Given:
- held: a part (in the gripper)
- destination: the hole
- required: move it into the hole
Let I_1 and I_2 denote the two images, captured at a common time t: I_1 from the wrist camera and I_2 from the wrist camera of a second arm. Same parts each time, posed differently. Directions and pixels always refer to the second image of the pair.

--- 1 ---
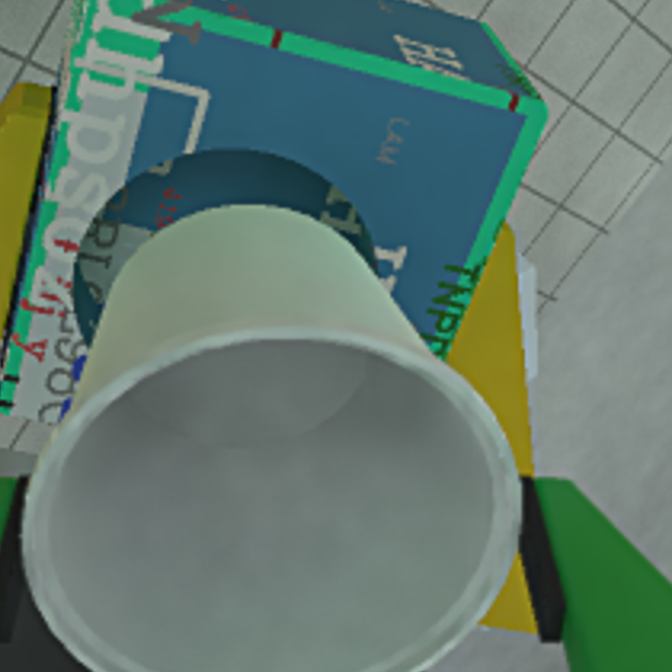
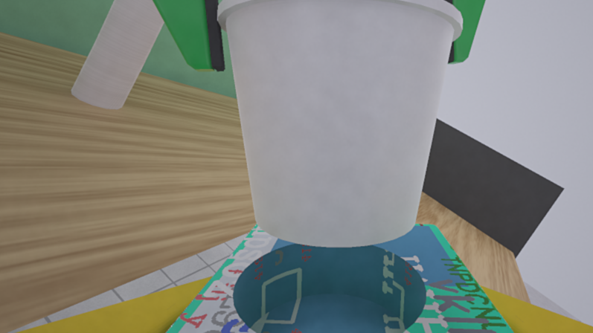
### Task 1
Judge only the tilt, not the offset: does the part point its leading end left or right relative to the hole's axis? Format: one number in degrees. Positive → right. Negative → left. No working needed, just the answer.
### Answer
0
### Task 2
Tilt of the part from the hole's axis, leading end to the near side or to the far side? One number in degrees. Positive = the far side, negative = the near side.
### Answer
0

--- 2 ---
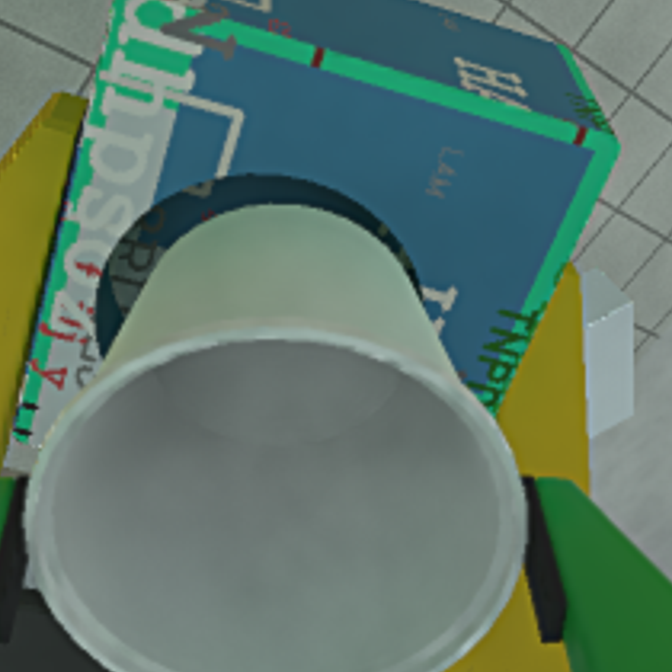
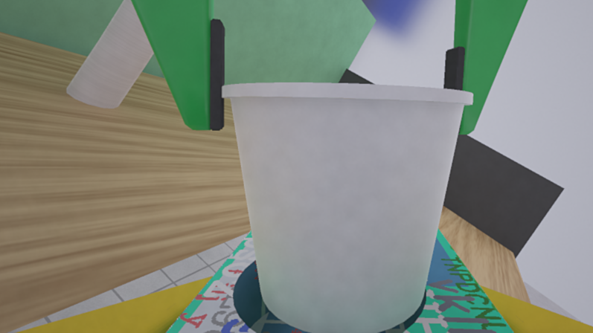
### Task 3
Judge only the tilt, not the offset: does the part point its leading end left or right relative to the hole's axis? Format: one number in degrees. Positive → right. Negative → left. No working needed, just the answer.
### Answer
0
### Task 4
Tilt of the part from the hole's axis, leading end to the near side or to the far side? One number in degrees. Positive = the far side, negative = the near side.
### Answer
0

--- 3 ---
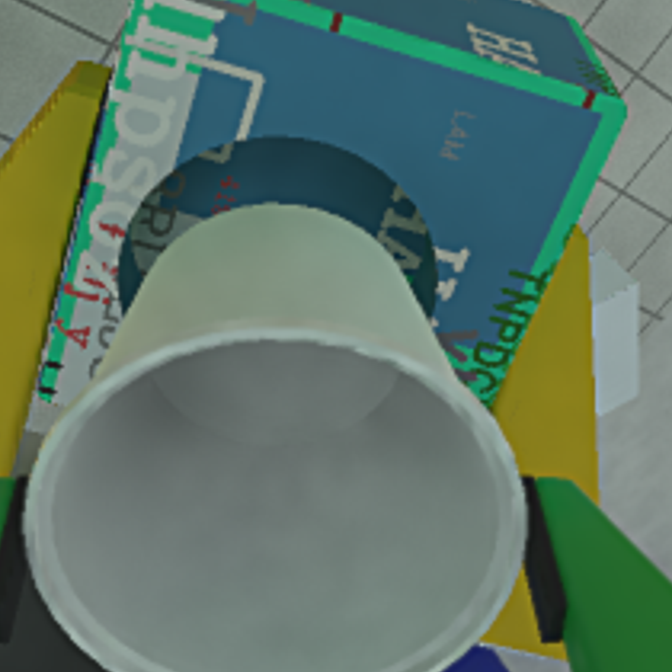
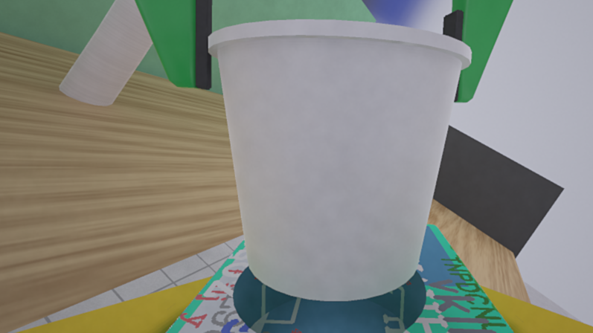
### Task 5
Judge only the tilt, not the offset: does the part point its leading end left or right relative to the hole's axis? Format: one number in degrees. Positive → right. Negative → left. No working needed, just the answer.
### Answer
0
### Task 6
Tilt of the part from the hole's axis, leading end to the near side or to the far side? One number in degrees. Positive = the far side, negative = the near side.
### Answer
0

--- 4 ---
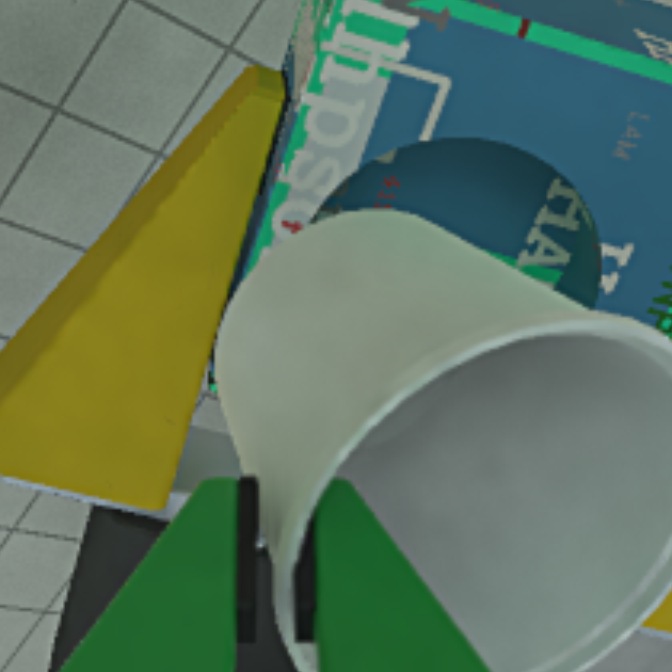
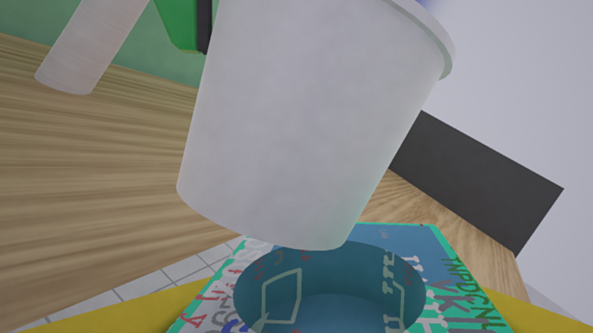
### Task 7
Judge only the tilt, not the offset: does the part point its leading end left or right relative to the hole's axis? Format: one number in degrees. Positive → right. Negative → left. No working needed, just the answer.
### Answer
-20
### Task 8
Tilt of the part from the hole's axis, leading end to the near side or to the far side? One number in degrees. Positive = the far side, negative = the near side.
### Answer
-3

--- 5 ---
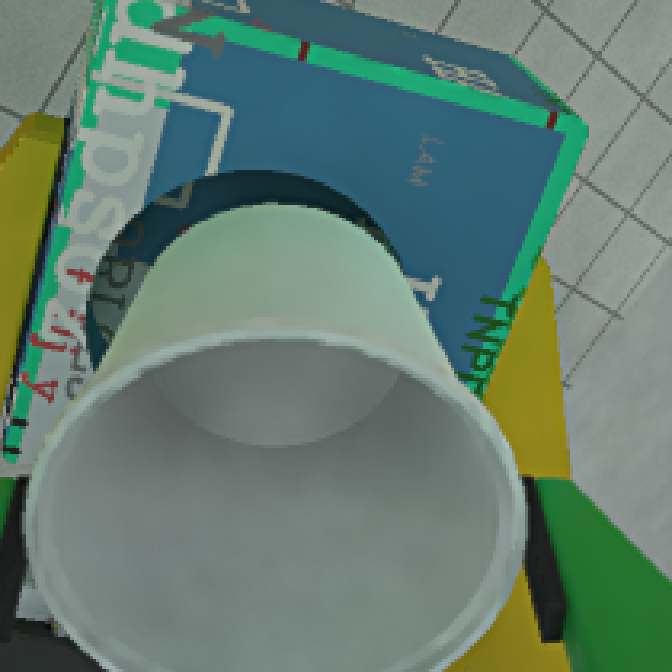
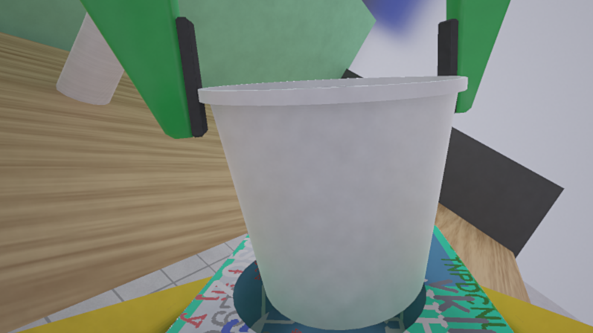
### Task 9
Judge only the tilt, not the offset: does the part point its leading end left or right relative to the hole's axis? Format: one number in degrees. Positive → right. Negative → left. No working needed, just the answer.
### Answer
5
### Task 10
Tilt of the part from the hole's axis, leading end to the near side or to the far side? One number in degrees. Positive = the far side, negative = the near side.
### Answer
7
